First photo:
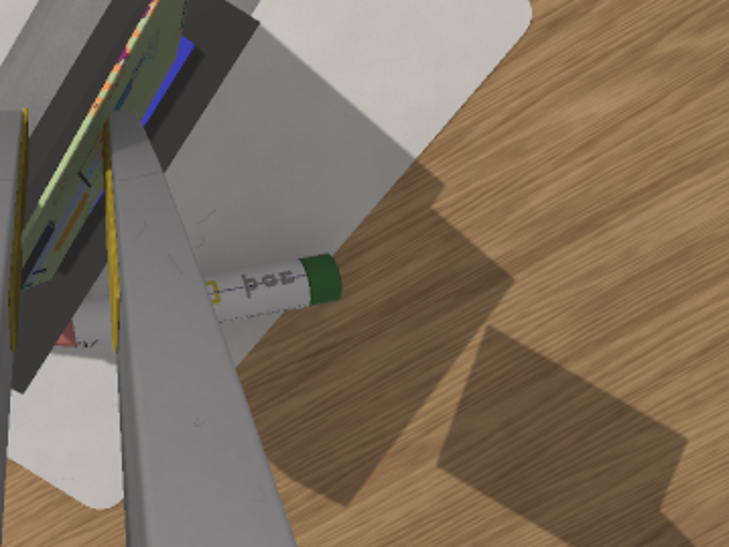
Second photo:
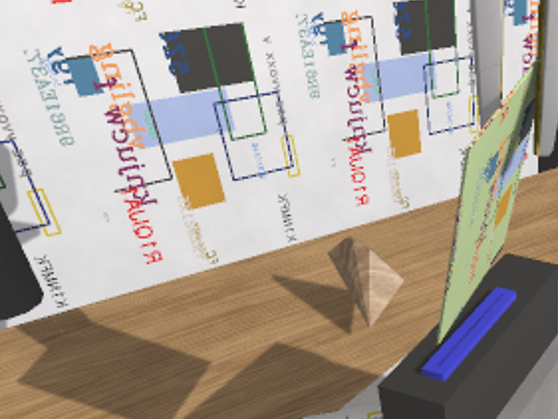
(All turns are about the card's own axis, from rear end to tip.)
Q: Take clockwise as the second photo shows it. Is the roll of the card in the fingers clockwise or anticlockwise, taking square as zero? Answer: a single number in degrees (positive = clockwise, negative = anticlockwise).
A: 29
